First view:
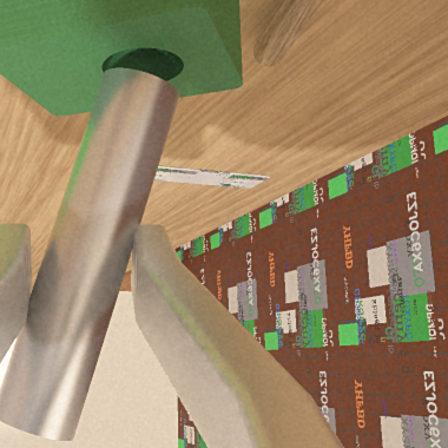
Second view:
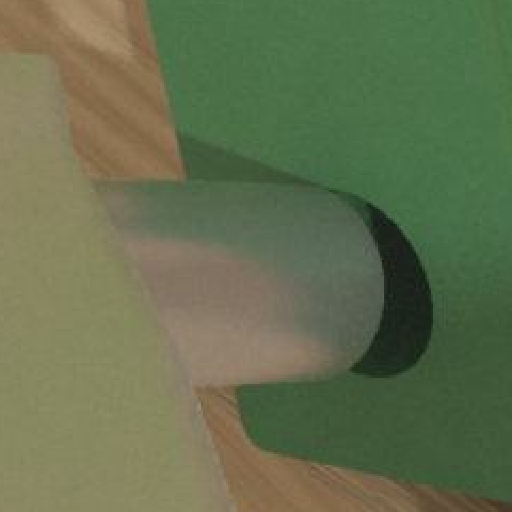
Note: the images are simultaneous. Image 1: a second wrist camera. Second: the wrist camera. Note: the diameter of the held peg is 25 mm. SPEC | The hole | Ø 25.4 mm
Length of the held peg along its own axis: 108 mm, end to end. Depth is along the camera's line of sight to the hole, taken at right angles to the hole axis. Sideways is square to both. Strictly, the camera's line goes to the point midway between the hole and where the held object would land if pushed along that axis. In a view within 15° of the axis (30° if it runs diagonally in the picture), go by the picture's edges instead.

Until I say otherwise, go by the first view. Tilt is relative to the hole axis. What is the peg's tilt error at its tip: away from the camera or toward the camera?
The tip is off by 3° toward the camera.
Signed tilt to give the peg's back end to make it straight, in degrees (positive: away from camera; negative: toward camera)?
-3°
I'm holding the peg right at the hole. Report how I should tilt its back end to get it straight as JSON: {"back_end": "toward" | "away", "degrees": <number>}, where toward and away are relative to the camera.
{"back_end": "toward", "degrees": 3}
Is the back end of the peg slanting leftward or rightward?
It slants leftward.
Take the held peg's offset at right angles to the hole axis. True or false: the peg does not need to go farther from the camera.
True
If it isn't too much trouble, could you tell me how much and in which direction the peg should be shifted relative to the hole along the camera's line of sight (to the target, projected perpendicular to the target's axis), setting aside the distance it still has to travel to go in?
3.4 mm toward the camera
